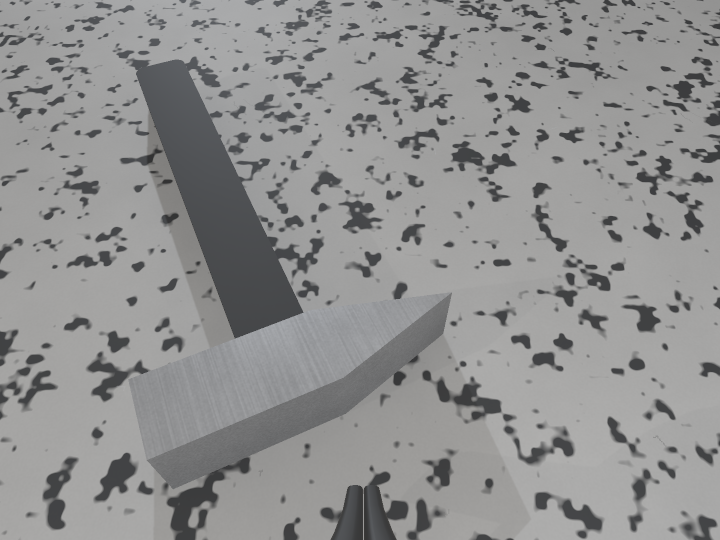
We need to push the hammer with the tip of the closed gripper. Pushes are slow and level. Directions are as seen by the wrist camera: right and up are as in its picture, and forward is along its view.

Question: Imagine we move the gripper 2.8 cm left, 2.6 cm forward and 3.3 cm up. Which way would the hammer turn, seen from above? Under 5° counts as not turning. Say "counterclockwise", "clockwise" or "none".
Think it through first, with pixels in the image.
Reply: The push goes from (363, 500) to (276, 363).
In the image, it goes mostly up.
The center of mass is at (271, 357).
The push's line passes through the center of mass.
Pushing up, through the center of mass, slides it with almost no turn.
Answer: none

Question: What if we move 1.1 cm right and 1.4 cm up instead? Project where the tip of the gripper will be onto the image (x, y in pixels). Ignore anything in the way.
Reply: (403, 451)

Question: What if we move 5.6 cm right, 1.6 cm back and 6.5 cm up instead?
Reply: (590, 265)

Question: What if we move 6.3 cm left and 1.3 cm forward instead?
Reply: (151, 483)
